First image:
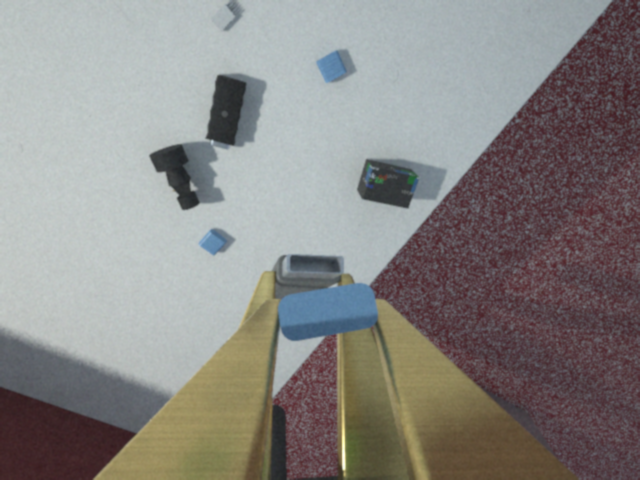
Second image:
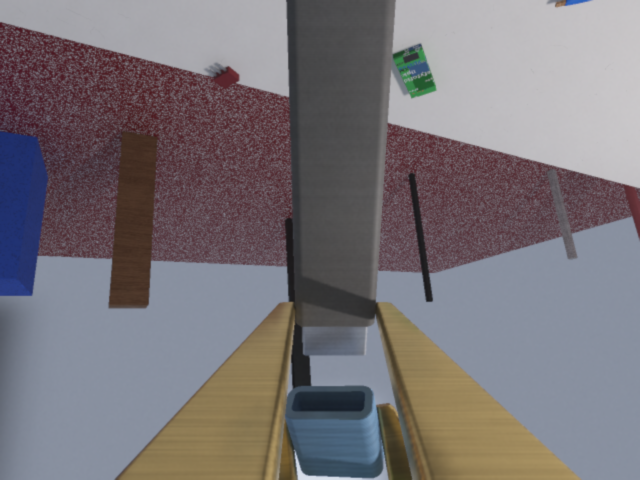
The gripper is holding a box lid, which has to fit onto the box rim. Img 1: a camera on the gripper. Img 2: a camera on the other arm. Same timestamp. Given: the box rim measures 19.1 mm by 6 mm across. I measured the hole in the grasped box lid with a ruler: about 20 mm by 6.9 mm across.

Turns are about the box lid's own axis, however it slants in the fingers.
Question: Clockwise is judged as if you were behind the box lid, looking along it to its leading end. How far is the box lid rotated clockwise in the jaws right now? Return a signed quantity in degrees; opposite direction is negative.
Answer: -9.8
